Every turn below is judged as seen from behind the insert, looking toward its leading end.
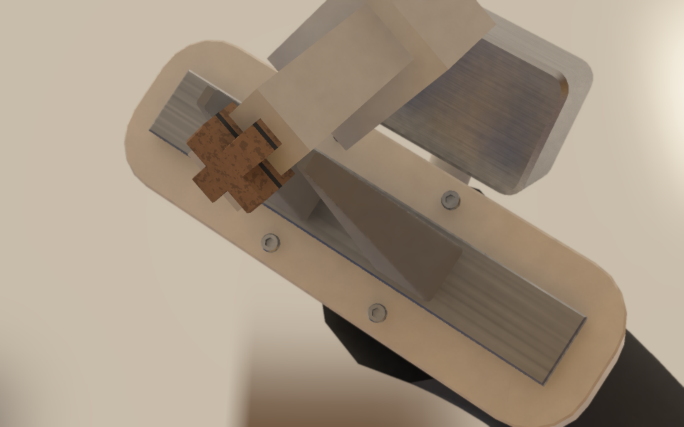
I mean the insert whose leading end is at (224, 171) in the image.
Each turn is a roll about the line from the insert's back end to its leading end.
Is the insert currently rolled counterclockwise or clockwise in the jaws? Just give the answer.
Counterclockwise
